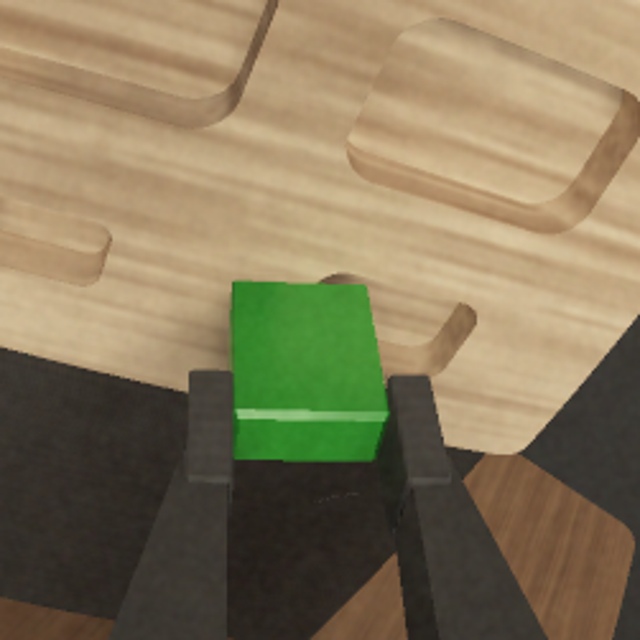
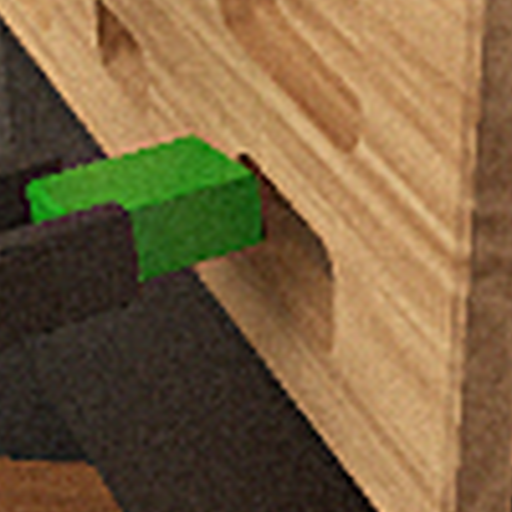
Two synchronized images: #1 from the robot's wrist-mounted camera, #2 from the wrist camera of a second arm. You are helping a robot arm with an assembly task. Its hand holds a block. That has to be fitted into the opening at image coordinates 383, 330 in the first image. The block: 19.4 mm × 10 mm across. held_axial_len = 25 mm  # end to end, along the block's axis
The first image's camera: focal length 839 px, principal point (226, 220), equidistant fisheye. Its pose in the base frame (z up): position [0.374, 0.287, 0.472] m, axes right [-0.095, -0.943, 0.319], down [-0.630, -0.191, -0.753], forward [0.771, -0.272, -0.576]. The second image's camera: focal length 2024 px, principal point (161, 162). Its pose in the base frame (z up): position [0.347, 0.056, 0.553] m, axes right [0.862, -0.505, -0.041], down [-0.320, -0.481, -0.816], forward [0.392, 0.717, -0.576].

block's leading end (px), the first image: (296, 304)
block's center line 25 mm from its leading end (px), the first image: (308, 440)
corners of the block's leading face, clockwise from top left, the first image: (236, 280), (362, 284), (353, 327), (232, 323)
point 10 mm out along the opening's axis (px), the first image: (392, 378)
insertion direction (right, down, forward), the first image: [0.01, -0.61, 0.80]
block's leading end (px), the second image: (232, 185)
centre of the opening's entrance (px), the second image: (284, 251)
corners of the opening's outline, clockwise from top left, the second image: (236, 140), (335, 254), (333, 367), (238, 248)
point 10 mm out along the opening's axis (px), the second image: (212, 273)
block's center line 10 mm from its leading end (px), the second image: (163, 206)
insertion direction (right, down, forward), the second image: [0.91, -0.27, 0.31]
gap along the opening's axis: 0.2 mm
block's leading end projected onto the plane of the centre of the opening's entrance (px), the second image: (233, 185)
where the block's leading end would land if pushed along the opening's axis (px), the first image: (296, 303)

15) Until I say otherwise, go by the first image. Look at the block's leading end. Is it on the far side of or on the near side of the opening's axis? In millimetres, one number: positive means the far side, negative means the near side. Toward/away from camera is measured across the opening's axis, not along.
-8.0

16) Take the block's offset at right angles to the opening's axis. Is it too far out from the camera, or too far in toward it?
Too far in toward the camera, 8.0 mm.

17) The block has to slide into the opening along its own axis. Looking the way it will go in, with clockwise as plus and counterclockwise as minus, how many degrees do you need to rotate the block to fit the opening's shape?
+16°

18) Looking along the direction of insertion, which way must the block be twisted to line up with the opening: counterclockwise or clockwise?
clockwise

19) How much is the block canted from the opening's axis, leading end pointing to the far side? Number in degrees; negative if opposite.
0

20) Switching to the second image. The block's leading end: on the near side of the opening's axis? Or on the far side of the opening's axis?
far side

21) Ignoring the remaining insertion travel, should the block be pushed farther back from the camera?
No.
